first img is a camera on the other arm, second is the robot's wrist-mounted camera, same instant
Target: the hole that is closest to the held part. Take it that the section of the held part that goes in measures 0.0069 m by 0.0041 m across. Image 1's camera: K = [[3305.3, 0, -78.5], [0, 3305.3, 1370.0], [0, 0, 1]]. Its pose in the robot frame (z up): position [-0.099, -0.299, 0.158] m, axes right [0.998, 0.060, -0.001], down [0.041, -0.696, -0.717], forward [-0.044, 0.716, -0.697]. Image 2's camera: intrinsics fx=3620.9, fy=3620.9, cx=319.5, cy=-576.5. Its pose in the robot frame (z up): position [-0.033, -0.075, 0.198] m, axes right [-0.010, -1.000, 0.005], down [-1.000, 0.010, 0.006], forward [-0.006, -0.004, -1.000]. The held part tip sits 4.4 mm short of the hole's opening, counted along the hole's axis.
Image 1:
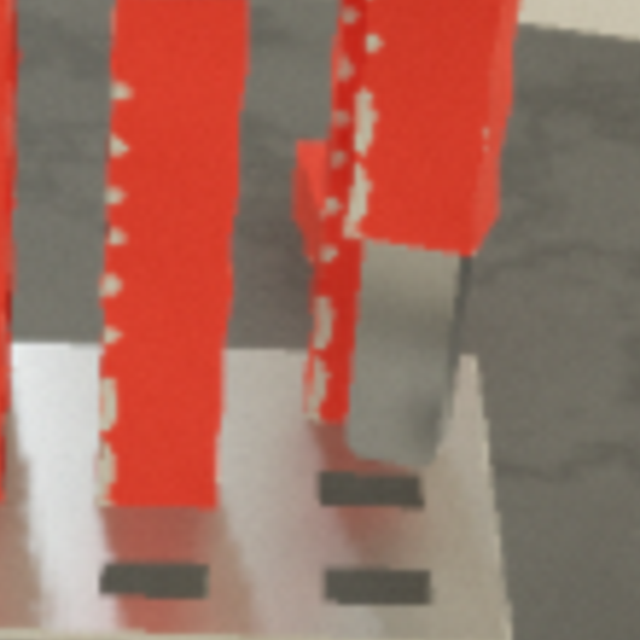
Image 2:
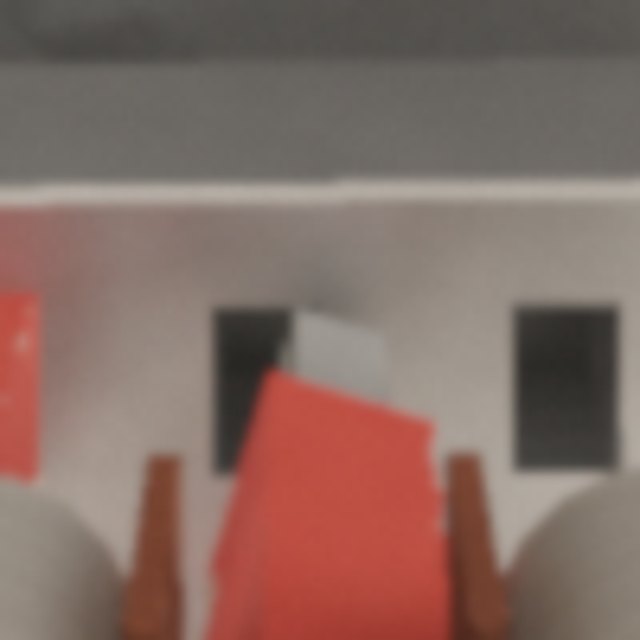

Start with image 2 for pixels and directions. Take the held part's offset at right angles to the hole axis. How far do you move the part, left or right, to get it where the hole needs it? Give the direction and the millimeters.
2.3 mm left
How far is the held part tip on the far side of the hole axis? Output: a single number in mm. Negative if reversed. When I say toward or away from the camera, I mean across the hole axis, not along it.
-1.5
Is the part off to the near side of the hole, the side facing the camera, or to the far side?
near
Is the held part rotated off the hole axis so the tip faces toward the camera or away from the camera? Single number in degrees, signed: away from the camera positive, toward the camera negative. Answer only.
0
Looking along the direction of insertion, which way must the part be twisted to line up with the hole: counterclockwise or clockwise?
counterclockwise
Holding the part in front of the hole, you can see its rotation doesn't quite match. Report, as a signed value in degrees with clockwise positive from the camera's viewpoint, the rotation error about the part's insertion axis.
+18 degrees
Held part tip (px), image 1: [396, 452]
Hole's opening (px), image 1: [370, 489]
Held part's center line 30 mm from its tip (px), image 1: [439, 48]
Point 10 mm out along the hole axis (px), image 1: [383, 366]
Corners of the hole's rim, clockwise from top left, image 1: [317, 471], [421, 474], [424, 508], [318, 505]
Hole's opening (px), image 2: [265, 392]
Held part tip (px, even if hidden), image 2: [317, 387]
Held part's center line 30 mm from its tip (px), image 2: [320, 611]
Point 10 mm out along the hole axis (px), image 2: [263, 455]
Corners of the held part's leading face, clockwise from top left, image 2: [301, 318], [369, 339], [333, 455], [264, 434]
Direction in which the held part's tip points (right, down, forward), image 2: [0.00, -0.01, 1.00]
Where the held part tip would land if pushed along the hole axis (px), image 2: [316, 360]
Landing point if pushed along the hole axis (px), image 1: [390, 506]
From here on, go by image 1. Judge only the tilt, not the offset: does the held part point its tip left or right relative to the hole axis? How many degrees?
0°
